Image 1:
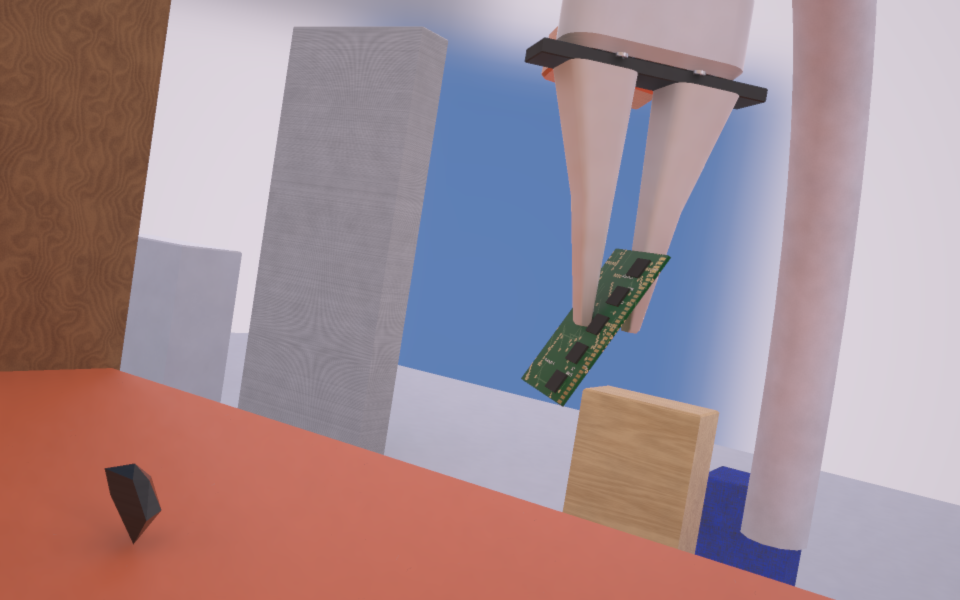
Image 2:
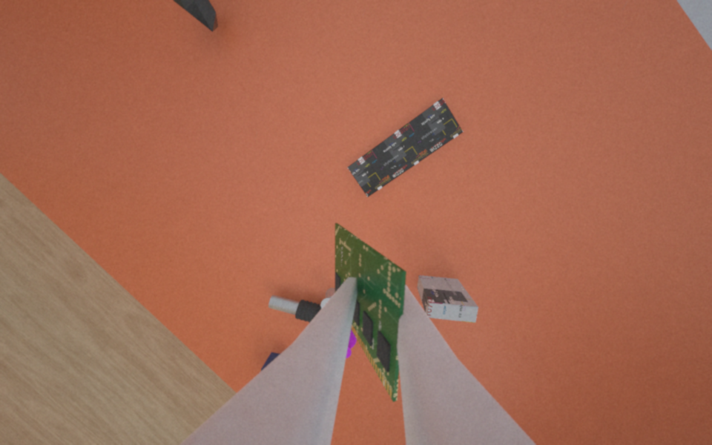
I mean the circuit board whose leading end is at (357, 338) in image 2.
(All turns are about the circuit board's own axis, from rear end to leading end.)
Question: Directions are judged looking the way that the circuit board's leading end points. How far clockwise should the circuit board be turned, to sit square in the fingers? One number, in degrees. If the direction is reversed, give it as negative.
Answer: 28

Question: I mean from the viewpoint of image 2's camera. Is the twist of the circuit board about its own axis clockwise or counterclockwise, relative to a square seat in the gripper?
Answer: Counterclockwise

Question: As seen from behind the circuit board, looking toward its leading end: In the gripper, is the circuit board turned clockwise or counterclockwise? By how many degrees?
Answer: 28° counterclockwise

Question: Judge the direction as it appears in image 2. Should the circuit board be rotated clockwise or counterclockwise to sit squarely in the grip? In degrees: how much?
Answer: 28° clockwise

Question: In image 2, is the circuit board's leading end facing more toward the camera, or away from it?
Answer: Away
